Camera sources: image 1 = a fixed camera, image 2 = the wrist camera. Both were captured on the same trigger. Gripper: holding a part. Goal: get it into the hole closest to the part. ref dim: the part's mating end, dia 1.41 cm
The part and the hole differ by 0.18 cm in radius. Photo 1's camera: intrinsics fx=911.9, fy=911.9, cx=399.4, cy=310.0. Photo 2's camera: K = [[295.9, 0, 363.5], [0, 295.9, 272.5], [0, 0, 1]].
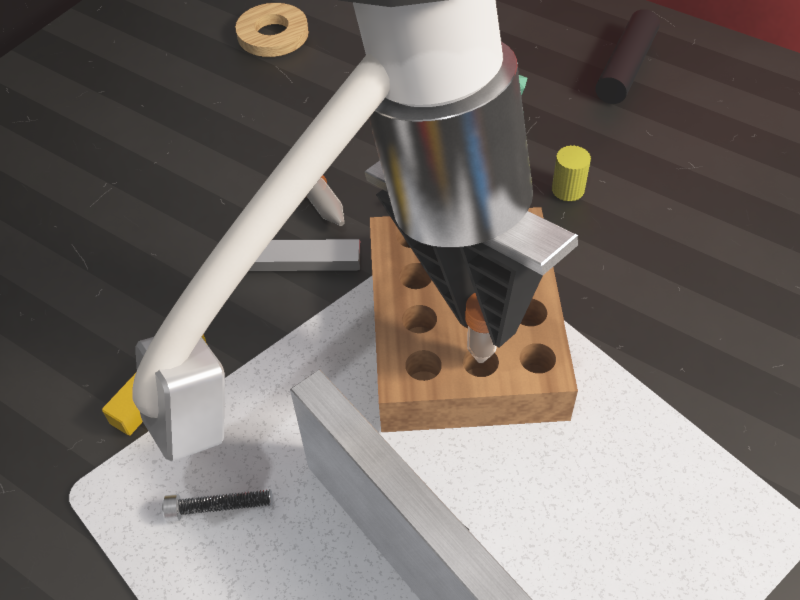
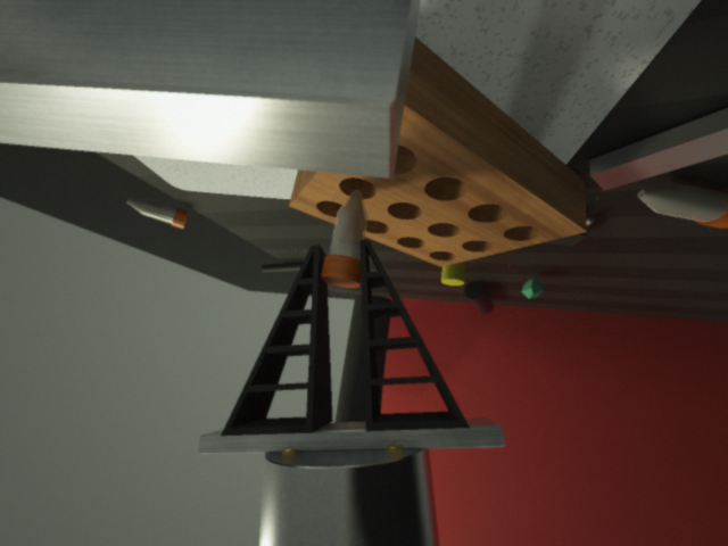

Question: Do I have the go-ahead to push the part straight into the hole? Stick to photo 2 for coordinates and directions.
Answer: Yes. It's lined up and straight, so push it straight in.
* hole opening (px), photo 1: (480,361)
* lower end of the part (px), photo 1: (480,360)
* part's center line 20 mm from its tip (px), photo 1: (482,336)
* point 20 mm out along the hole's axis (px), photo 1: (482,338)
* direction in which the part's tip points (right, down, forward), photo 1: [0.03, 0.59, 0.80]
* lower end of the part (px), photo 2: (357,191)
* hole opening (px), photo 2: (357,189)
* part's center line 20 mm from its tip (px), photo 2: (349,230)
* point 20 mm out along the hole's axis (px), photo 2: (350,227)
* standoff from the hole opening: 1.5 mm
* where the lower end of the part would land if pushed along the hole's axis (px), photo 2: (357,189)
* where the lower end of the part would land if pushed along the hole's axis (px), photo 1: (480,361)
